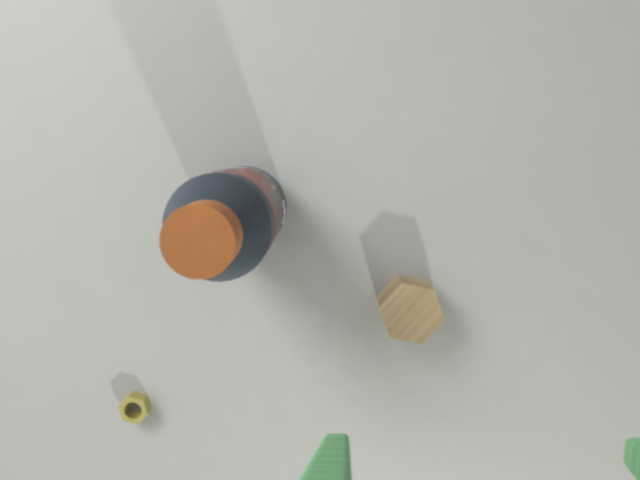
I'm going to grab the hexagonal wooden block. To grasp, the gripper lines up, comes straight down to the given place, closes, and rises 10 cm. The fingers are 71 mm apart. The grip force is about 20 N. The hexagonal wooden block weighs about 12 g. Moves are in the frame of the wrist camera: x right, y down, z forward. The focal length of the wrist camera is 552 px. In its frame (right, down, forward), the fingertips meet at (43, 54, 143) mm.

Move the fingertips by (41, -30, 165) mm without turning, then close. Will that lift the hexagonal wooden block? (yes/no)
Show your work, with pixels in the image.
Open fingertips: (406, 282) and (534, 283)
Their height above the table: 14 mm
Way in: a finger hits the hexagonal wooden block at (399, 291).
Answer: no
